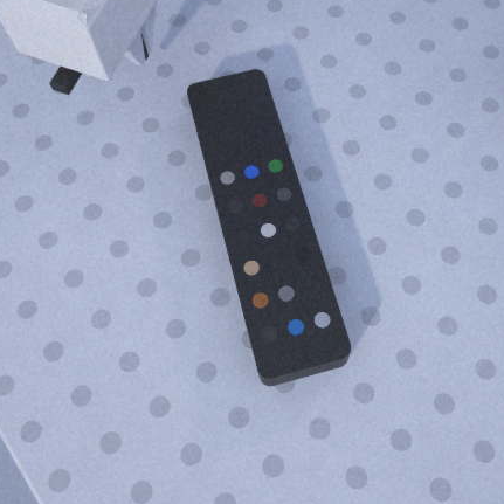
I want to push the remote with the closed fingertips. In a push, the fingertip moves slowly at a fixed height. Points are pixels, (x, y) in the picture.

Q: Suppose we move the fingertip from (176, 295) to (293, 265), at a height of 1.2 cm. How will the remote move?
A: It slides, and turns counterclockwise by about 20° (seen from above).
